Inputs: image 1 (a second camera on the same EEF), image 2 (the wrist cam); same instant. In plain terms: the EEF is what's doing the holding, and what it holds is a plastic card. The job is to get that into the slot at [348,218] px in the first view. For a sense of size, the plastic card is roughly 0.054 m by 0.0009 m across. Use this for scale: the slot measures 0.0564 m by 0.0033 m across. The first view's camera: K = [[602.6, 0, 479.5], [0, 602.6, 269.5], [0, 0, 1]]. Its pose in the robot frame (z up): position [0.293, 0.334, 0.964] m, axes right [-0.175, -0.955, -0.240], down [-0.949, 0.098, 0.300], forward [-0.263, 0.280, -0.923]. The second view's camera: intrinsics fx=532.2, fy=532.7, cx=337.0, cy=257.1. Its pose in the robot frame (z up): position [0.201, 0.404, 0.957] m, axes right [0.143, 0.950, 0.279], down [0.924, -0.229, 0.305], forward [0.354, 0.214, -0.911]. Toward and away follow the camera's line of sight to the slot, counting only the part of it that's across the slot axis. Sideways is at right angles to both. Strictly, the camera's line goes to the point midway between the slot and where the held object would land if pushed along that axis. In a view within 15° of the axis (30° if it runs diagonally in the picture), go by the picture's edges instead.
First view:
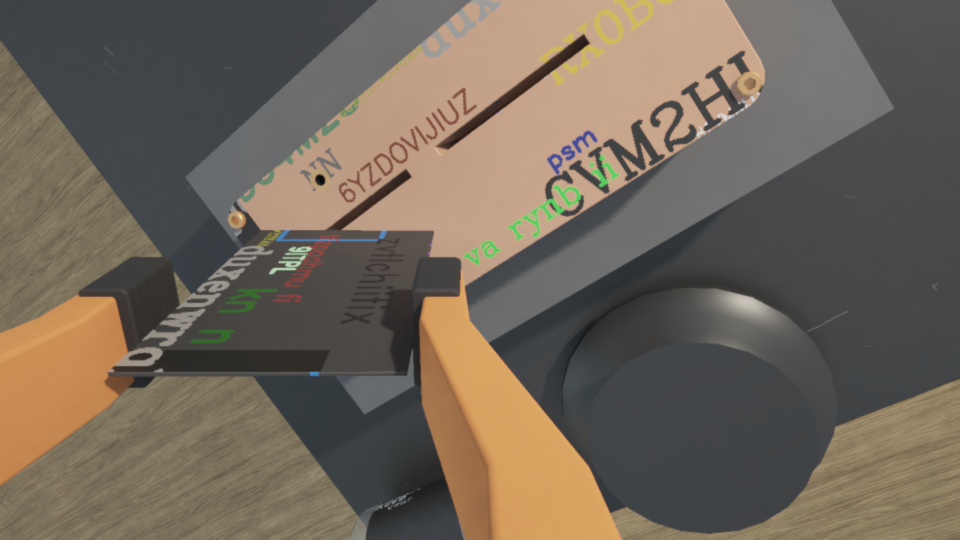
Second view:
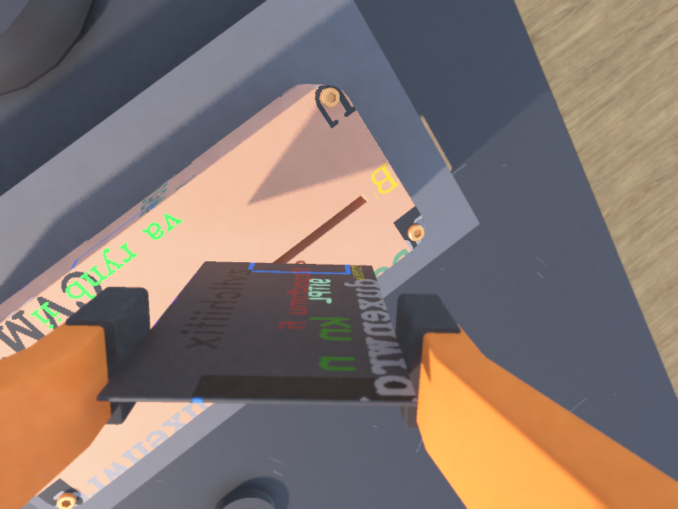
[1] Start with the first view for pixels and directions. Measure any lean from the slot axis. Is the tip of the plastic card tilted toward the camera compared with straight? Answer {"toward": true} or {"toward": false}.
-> {"toward": false}
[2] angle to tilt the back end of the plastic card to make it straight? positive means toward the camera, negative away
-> -12°
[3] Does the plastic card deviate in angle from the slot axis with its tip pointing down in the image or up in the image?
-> up
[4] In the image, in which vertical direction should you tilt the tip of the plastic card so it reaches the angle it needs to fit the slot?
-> Down
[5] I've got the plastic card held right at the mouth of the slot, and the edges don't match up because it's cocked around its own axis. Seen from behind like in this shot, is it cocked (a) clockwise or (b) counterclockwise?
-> a
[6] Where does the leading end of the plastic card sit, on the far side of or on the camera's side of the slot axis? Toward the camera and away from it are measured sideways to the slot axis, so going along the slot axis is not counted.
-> camera's side
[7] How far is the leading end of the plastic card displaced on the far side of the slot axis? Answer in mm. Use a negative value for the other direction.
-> -8.1
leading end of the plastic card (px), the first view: (348, 231)
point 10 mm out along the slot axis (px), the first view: (335, 225)
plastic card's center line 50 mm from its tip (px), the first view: (307, 295)
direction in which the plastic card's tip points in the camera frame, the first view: [-0.01, -0.36, 0.93]
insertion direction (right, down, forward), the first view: [0.24, -0.30, 0.92]
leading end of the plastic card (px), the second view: (289, 264)
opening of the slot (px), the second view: (303, 245)
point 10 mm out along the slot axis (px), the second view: (309, 253)
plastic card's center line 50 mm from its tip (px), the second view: (276, 322)
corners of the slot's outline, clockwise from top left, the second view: (237, 289), (362, 194), (367, 201), (243, 296)
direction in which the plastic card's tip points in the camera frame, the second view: [-0.03, -0.26, 0.97]
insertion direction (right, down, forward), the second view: [-0.28, -0.31, 0.91]
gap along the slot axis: 18.5 mm
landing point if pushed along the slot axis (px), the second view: (278, 248)
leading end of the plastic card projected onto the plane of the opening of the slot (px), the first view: (372, 218)
